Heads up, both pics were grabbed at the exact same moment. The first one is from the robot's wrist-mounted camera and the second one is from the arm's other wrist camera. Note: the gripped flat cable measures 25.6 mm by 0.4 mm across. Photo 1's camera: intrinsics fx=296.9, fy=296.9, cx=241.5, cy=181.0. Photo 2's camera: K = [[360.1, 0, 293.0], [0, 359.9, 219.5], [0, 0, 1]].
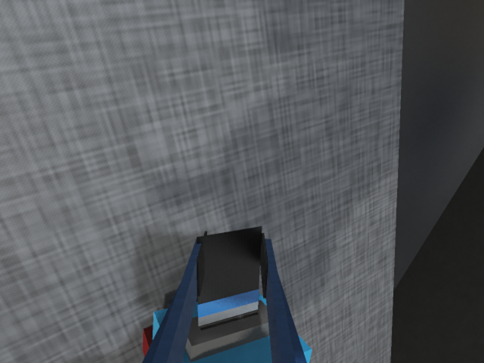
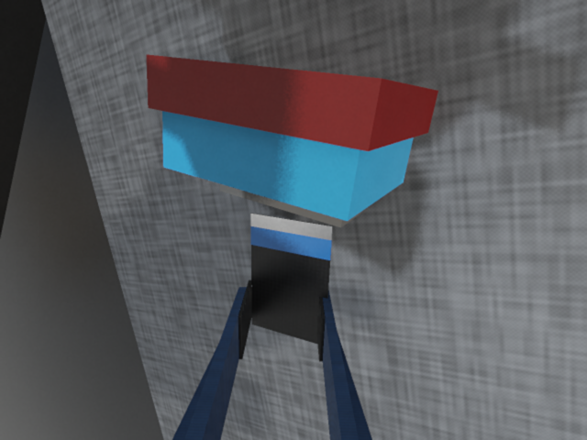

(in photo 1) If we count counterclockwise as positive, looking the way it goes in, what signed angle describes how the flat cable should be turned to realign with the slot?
6°
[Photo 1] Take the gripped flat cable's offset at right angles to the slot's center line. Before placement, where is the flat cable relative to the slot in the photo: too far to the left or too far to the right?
It's too far to the left.
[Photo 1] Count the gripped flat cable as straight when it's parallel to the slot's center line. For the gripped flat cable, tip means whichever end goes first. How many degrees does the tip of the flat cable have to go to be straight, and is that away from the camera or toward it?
4°, toward the camera
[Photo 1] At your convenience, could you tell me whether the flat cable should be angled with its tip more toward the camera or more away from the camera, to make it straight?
Toward
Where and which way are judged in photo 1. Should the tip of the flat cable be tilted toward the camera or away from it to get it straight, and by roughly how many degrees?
Toward the camera, 4°
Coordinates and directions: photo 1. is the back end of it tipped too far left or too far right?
left
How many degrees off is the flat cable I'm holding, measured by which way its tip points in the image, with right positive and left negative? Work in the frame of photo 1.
5°
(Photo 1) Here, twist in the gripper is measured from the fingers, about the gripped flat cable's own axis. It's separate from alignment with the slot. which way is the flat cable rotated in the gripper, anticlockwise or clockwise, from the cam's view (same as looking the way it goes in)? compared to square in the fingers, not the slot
anticlockwise
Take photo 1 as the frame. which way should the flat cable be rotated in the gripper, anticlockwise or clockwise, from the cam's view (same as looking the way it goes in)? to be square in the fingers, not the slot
clockwise
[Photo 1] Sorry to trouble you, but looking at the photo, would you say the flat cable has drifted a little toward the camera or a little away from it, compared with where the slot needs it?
toward
